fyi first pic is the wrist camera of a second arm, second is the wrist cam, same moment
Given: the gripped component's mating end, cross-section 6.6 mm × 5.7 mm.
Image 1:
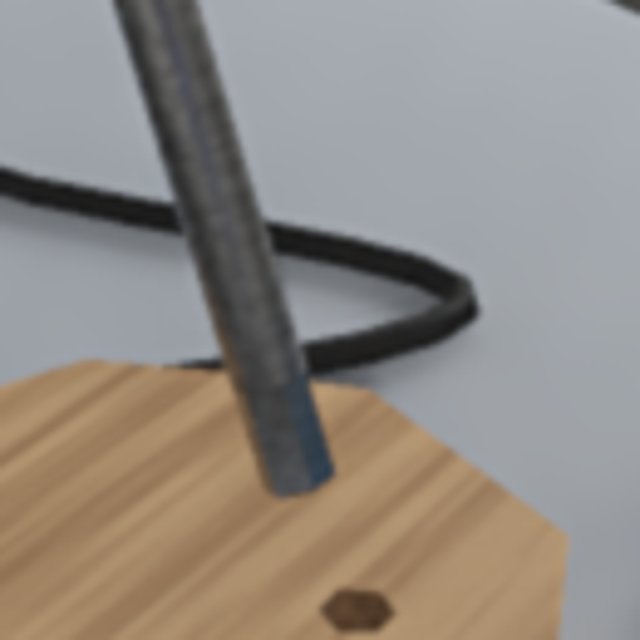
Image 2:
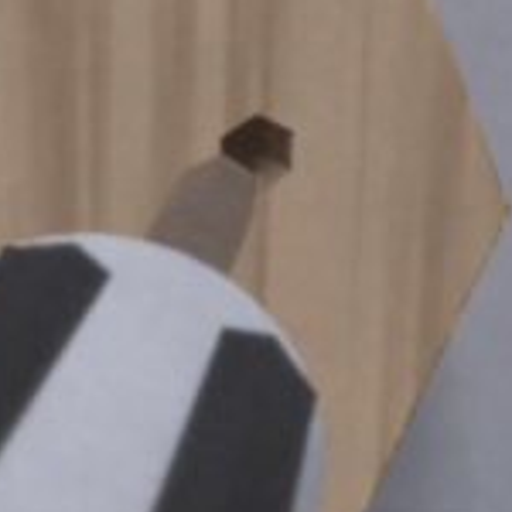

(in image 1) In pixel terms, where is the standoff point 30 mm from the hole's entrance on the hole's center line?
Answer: [375, 308]
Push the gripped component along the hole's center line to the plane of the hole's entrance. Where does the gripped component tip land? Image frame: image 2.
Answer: [183, 164]
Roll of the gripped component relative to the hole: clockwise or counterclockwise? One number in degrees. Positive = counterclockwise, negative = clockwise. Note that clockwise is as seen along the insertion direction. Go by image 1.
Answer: -3
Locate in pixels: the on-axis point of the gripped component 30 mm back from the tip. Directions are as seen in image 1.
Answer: [201, 154]
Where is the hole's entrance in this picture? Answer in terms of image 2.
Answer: [255, 155]
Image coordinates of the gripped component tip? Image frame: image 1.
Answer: [301, 486]
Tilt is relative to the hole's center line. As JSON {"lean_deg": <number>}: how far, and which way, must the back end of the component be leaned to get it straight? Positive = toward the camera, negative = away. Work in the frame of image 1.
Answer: {"lean_deg": 13}
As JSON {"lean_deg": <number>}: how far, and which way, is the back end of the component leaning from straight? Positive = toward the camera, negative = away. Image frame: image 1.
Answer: {"lean_deg": -13}
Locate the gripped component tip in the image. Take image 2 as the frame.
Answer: [218, 192]
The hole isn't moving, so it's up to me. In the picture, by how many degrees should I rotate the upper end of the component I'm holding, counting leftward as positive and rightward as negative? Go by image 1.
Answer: -17°
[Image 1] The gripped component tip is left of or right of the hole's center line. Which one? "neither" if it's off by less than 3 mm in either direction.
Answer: left
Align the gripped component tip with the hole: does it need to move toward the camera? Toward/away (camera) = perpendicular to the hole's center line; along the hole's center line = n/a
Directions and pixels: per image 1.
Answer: yes
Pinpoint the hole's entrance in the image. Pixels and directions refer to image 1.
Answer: [357, 610]
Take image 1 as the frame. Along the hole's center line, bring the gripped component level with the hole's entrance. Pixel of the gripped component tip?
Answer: [297, 587]
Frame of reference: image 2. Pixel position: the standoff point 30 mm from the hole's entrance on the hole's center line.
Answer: [381, 240]
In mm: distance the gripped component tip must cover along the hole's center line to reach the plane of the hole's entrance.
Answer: 11.0 mm
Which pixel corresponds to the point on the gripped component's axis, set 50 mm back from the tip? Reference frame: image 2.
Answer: [126, 374]
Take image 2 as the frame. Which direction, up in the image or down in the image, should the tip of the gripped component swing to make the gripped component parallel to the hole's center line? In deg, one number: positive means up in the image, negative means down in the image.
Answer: 0
